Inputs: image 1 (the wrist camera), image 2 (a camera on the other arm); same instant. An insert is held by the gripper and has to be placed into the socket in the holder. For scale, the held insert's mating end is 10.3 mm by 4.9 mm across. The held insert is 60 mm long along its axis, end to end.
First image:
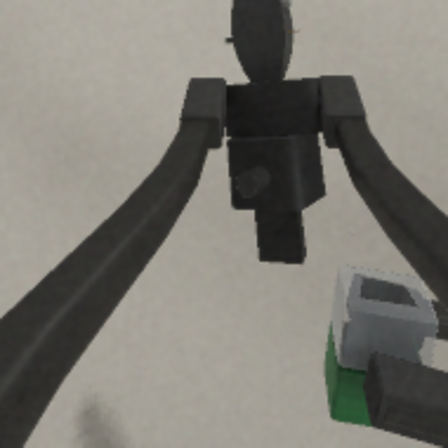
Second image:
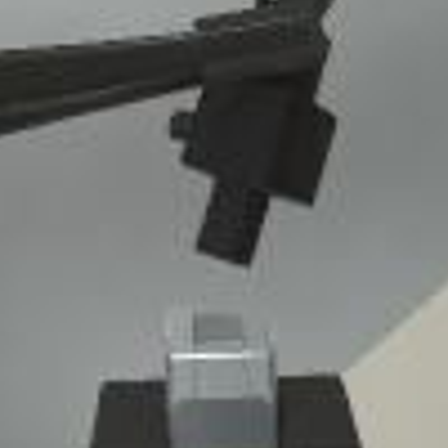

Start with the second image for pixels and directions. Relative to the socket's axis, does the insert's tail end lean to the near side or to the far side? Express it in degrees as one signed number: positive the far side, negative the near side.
14.2
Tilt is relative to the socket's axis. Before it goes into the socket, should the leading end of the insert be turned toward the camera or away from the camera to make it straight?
away
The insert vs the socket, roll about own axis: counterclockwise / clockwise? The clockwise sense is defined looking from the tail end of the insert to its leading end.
clockwise
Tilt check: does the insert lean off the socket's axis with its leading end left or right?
left
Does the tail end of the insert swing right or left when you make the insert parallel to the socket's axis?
left
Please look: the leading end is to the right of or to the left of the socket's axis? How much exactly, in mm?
1.2 mm right
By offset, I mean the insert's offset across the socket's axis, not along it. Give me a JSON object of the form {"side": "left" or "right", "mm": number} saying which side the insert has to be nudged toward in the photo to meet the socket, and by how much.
{"side": "left", "mm": 1.2}
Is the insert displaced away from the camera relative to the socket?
Yes
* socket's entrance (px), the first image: (385, 291)
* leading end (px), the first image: (285, 259)
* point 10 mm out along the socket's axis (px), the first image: (392, 244)
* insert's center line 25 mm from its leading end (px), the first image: (272, 130)
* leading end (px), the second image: (224, 260)
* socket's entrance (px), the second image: (218, 327)
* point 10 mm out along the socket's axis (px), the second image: (214, 245)
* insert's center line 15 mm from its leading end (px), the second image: (255, 158)
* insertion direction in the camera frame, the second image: [0.05, 1.00, 0.06]
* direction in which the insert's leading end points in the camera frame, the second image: [-0.30, 0.94, -0.15]
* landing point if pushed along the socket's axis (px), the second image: (225, 277)
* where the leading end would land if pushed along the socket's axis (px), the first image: (284, 270)
